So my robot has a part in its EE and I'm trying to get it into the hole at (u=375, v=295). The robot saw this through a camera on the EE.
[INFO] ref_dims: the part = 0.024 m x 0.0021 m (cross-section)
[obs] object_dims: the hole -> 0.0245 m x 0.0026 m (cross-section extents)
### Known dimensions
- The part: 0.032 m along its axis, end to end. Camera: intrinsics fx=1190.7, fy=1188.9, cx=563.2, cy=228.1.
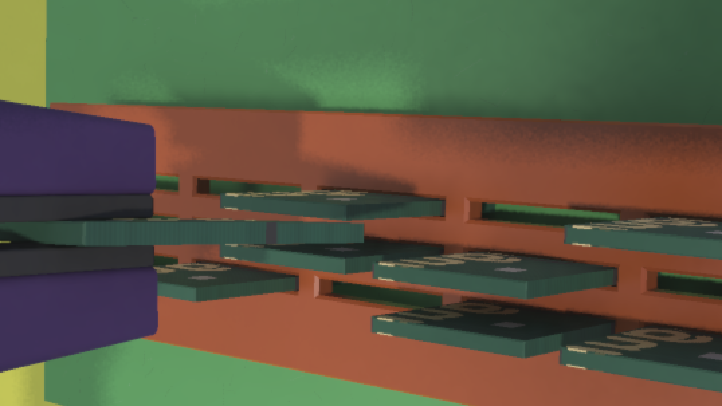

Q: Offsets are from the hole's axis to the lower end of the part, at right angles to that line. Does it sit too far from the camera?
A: No.
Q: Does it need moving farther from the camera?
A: Yes.
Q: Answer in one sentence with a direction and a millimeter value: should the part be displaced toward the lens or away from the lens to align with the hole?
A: It should be displaced 21.1 mm away from the lens.
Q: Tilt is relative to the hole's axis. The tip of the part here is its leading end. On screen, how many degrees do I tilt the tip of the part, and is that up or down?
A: 3.1°, up
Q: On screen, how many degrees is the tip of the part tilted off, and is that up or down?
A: 3.1°, down
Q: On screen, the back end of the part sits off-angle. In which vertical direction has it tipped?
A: Up
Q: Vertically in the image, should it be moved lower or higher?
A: Lower
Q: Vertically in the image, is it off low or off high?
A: High
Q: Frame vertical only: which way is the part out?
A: Toward the top
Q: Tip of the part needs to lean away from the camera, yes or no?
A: Yes
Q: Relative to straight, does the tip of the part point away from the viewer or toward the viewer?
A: toward
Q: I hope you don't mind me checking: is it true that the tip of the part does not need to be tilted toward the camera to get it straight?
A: Yes
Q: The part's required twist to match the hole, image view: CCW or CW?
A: CW
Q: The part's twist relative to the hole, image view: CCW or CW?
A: CCW
